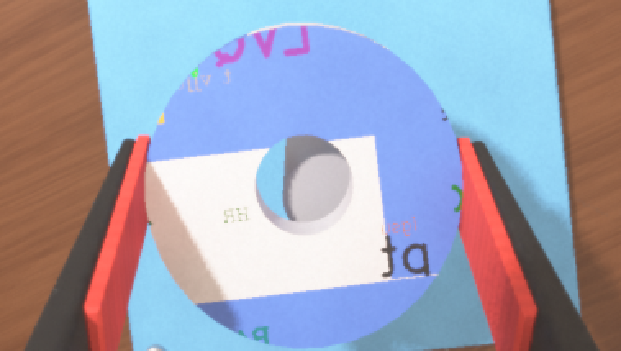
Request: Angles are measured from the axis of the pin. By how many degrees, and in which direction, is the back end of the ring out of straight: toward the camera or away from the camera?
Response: 5°, toward the camera
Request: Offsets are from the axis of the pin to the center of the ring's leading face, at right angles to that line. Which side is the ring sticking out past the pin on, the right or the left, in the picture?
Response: left
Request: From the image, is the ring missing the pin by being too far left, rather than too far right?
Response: Yes
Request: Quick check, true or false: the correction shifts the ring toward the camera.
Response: False
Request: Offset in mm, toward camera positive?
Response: 5 mm
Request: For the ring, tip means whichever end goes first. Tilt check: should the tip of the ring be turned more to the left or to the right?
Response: right
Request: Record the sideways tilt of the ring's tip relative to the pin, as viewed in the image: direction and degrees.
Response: Left, 2°
